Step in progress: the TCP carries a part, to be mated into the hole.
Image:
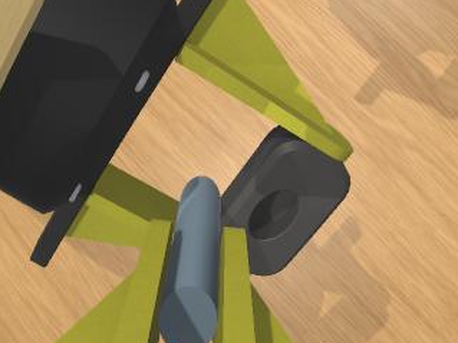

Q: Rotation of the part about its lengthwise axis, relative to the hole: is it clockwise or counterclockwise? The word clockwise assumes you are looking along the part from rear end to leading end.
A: Counterclockwise
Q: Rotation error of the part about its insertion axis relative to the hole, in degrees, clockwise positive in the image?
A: -27
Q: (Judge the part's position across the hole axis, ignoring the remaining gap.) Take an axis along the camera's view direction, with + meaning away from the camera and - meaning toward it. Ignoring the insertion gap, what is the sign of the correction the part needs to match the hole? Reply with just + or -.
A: +
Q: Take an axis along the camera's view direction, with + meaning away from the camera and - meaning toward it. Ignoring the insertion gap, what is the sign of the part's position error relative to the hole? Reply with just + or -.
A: -
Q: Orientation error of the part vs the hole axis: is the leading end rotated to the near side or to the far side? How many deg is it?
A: 0 deg
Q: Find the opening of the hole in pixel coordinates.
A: (273, 216)
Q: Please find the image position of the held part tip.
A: (200, 205)
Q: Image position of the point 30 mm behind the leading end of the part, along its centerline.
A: (191, 286)
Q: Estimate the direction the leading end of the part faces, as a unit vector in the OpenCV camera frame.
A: [0.04, -0.34, 0.94]
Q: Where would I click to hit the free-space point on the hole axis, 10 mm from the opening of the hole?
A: (276, 235)
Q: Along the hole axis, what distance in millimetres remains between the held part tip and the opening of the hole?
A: 20.2 mm
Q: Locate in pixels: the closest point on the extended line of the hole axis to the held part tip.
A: (280, 257)
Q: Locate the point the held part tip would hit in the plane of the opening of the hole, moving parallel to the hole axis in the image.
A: (204, 168)
